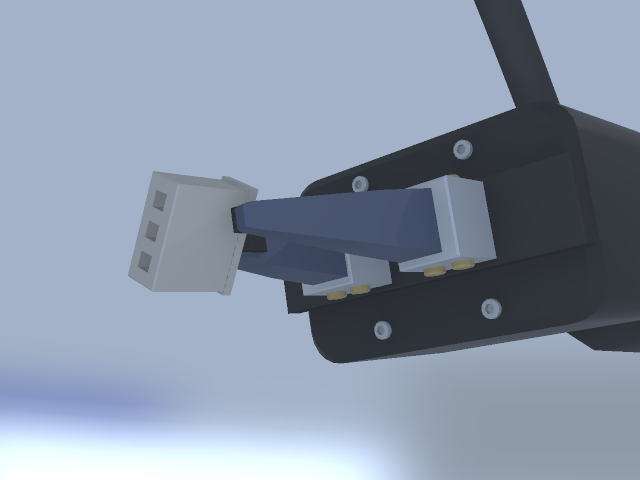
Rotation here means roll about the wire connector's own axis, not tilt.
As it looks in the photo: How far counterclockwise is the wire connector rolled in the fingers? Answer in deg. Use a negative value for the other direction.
-32
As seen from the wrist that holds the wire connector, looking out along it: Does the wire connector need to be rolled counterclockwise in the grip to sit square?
no
